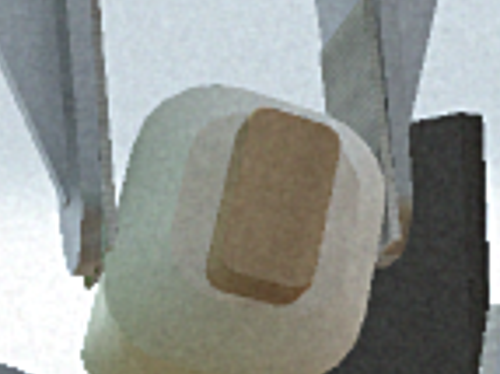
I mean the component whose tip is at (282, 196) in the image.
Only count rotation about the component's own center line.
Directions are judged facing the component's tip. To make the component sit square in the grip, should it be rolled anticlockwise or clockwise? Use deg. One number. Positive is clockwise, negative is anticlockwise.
-17.4
